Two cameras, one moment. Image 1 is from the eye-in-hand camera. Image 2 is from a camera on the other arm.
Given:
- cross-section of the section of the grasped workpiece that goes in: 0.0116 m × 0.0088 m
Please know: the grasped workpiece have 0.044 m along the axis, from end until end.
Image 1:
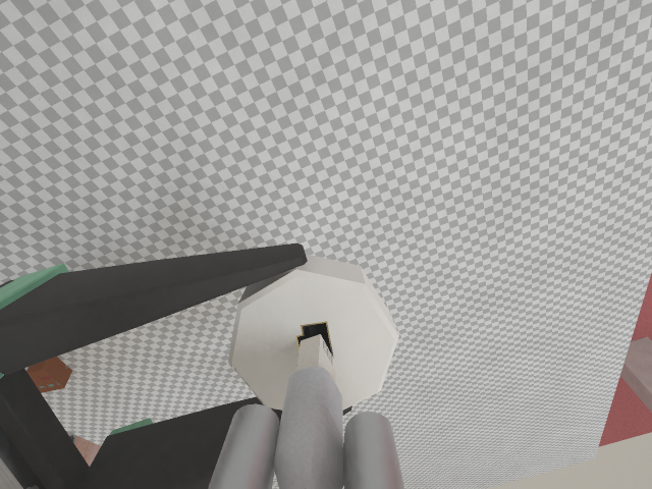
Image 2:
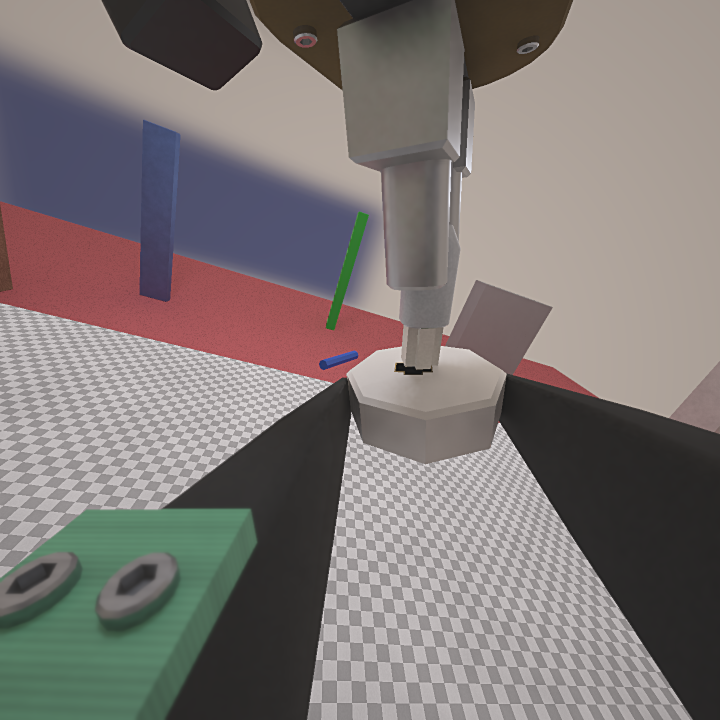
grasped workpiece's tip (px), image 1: [318, 351]
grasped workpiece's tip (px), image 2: [419, 361]
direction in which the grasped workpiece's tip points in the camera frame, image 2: [-0.01, 0.88, 0.47]
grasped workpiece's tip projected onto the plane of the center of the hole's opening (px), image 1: [318, 347]
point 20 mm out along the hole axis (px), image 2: [412, 312]
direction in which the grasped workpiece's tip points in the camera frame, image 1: [0.03, -0.39, 0.92]
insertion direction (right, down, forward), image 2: [0.07, 0.91, 0.41]
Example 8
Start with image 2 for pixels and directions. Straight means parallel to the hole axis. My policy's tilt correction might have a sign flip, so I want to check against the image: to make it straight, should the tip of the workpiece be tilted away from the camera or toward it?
The tip should be tilted toward the camera.
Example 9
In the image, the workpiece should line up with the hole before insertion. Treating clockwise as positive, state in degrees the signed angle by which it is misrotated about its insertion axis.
-14°
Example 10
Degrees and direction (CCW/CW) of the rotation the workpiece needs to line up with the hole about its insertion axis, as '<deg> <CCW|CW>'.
14 CW
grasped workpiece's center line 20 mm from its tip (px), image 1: [314, 404]
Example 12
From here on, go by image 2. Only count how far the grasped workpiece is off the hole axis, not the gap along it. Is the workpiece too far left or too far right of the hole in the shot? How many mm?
Right, 2.0 mm
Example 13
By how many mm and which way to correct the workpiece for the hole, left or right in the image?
2.0 mm left
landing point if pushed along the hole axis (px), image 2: [419, 367]
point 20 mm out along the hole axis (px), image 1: [316, 385]
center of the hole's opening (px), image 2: [413, 367]
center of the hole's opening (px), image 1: [317, 341]
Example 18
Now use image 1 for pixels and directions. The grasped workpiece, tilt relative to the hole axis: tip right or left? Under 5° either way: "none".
none
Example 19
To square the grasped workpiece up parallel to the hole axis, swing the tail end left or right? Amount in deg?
2° right
